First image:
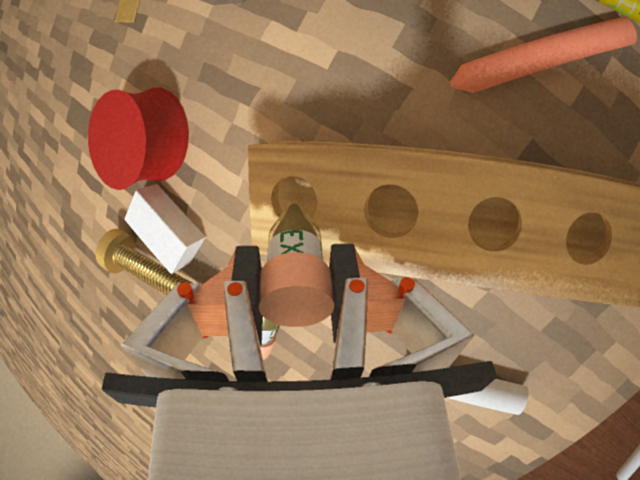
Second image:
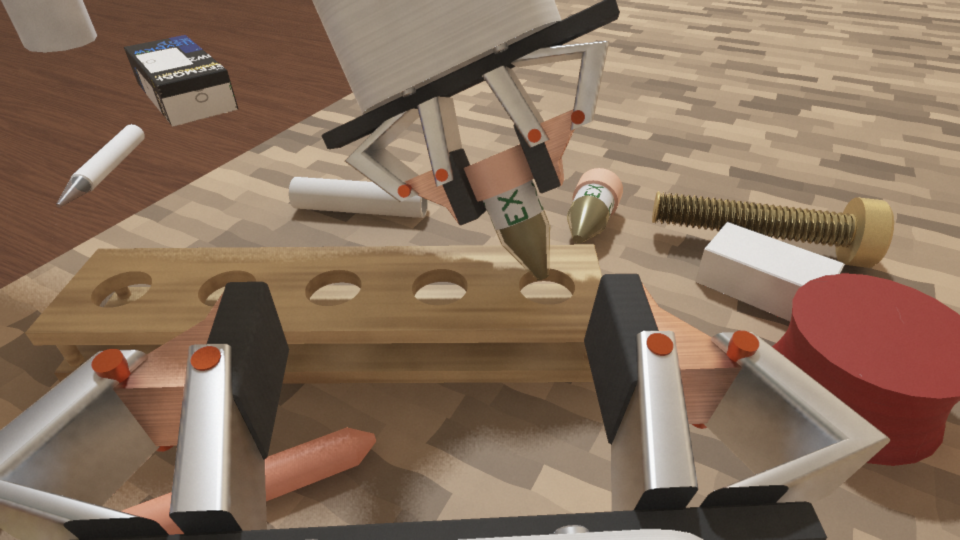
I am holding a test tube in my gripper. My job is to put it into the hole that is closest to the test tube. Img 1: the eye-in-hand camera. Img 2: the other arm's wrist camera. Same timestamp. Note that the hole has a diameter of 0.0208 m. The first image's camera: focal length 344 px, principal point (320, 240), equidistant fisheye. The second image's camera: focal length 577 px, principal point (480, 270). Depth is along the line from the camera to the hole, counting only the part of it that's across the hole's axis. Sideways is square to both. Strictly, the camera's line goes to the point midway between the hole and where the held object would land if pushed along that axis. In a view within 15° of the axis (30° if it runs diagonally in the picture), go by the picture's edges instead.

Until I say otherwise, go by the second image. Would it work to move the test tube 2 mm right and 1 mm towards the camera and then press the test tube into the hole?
No. Tilt the test tube's tail end 25 degrees right and 25 degrees towards the camera, pivoting on its tip. Then make that move, and slide it straight in.
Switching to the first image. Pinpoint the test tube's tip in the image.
(294, 206)
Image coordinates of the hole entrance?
(293, 201)
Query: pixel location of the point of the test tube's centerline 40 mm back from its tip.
(295, 287)
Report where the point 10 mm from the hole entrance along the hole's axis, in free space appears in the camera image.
(282, 207)
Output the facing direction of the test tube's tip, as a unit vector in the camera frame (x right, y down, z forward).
[-0.07, -0.71, 0.70]
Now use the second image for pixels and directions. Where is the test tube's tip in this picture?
(543, 277)
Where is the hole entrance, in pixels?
(546, 285)
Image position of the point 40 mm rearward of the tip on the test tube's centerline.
(502, 176)
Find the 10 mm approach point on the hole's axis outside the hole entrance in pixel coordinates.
(548, 264)
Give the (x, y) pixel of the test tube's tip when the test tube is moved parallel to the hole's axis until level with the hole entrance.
(542, 283)
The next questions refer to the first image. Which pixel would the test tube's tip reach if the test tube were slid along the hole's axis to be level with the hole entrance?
(296, 204)
